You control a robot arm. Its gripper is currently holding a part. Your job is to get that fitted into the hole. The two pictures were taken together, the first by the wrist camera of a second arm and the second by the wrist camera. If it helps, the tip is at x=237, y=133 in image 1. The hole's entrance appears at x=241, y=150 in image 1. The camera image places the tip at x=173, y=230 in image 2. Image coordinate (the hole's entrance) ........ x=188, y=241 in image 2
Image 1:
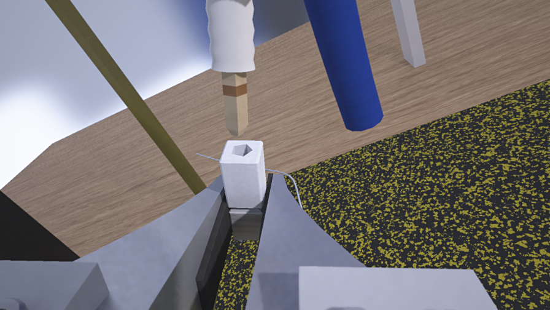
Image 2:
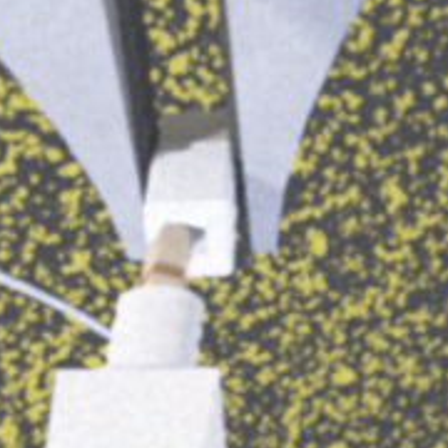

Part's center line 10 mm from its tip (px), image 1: x=233, y=74
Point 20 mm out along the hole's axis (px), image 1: x=227, y=44
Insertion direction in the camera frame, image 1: [0.04, 0.80, 0.60]
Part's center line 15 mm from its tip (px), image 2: x=155, y=340
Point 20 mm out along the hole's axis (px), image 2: x=176, y=359
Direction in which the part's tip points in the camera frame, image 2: [0.09, -0.65, 0.76]
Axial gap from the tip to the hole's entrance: 0.006 m
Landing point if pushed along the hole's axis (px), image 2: x=178, y=197
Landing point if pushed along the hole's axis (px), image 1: x=241, y=164
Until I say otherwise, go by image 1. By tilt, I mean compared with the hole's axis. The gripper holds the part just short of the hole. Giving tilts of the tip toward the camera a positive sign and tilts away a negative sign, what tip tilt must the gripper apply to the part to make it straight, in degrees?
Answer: -6°
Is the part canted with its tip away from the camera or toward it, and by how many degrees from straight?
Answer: Tip toward the camera, 6°
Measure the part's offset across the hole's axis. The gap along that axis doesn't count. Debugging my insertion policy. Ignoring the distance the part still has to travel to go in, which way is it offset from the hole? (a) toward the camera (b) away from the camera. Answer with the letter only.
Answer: a
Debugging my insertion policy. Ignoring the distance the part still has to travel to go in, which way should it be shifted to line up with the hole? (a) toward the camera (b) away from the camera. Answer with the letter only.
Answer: b
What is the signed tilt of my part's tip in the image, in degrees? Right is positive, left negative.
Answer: -4°
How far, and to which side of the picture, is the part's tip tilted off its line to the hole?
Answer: 4° to the left
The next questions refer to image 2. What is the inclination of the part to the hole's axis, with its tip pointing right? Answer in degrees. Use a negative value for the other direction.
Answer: 1
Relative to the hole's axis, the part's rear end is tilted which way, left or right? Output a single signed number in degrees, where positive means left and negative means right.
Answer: 1
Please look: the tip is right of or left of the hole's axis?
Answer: Left
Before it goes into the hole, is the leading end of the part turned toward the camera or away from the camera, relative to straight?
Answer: toward
